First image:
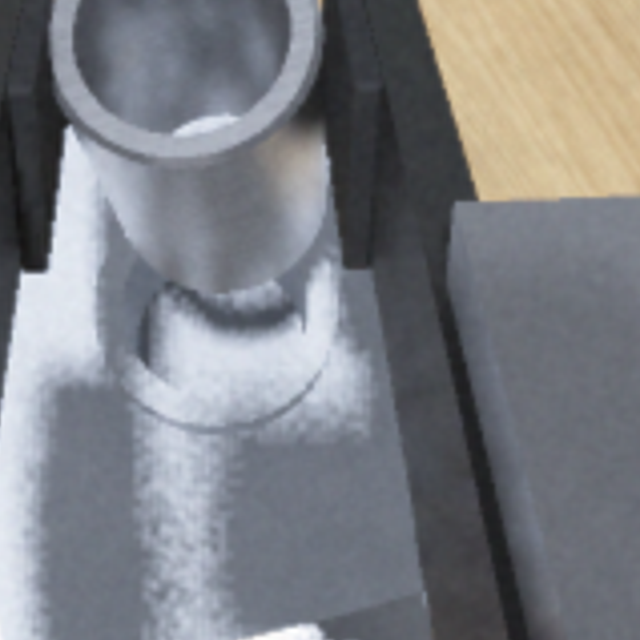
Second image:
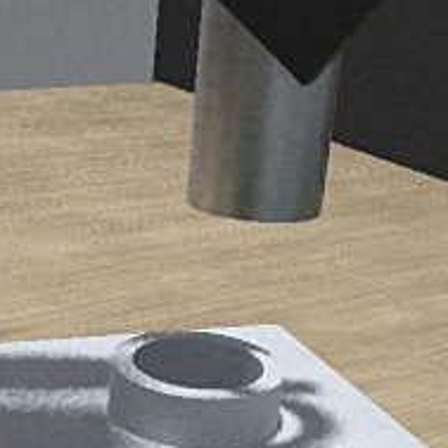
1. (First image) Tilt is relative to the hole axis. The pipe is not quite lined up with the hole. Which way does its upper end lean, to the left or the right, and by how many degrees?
To the left, 3°
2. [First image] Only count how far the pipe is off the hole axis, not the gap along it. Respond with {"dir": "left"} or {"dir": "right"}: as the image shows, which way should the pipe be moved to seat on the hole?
{"dir": "left"}
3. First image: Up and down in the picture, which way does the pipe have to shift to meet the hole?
Down
